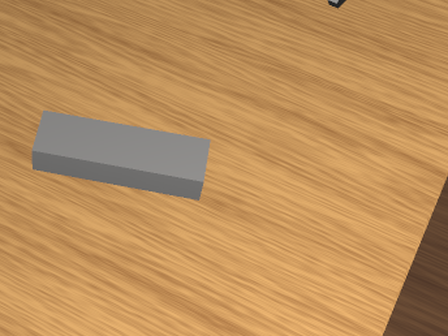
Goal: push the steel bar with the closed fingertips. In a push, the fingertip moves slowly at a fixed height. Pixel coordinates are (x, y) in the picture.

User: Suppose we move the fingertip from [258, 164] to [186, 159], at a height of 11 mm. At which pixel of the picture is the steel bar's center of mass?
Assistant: [120, 154]

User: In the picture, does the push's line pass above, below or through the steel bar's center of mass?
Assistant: Through it

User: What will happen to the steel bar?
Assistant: It slides along with almost no turn.
